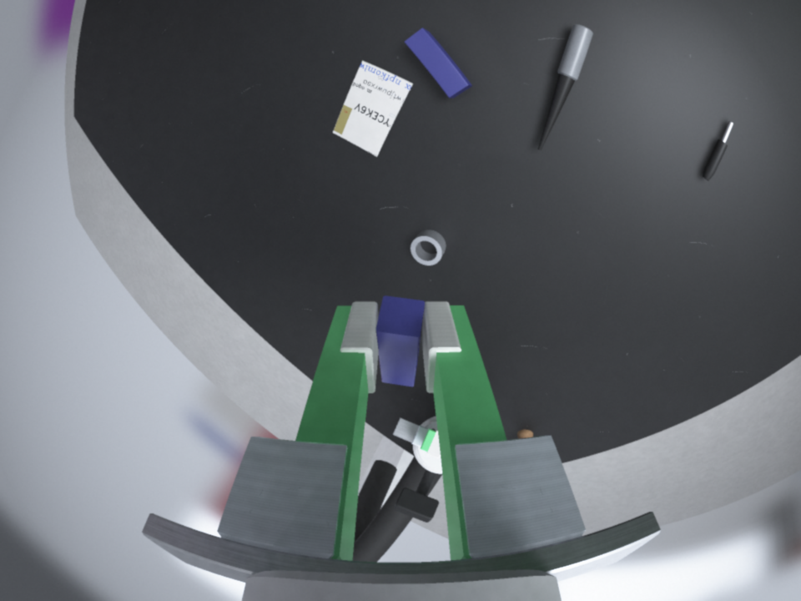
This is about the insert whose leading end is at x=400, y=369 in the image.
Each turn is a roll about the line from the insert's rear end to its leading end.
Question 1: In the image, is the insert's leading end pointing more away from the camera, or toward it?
away
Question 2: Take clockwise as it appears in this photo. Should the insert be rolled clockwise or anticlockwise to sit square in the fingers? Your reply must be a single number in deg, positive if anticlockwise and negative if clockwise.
9.2
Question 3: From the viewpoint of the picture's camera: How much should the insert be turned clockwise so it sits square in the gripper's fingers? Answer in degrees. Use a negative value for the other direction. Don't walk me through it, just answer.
-9.2
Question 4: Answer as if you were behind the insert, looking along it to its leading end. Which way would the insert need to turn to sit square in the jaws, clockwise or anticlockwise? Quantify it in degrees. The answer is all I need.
anticlockwise, 9.2°
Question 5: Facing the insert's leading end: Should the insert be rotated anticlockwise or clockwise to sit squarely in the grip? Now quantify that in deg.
clockwise, 9.2°
